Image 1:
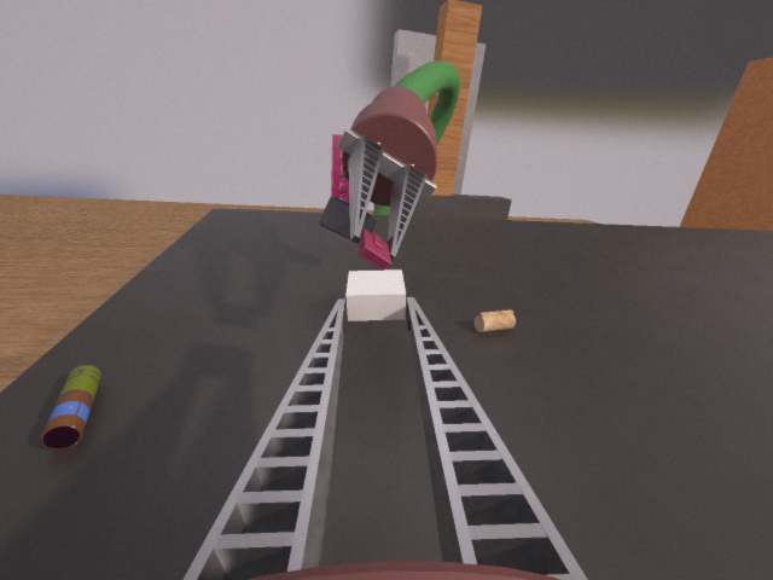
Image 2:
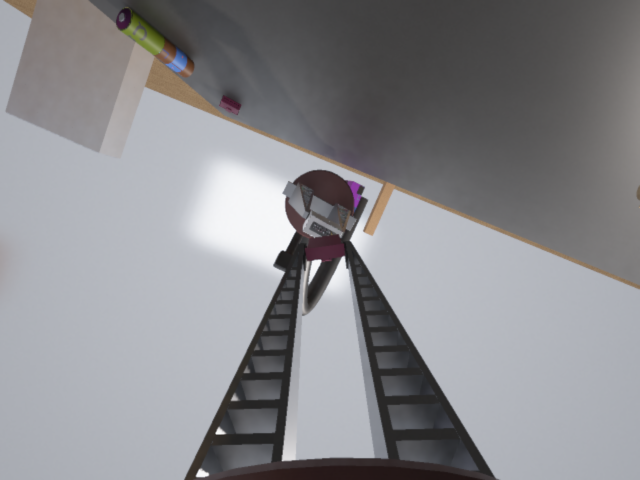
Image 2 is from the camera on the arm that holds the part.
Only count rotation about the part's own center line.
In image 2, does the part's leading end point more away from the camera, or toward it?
away
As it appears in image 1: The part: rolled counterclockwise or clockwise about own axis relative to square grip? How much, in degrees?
clockwise, 5°
